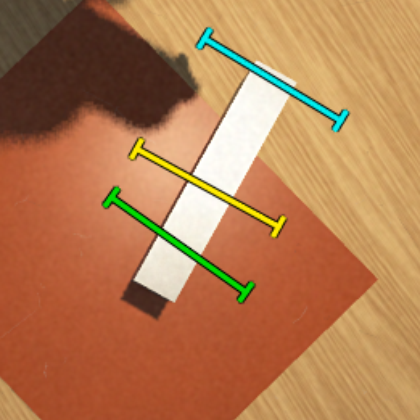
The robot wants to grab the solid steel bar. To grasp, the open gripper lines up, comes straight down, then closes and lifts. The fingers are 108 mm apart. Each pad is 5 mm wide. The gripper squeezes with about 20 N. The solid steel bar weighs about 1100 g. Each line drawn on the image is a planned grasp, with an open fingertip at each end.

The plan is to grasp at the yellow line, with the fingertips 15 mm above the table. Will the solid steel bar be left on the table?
No.
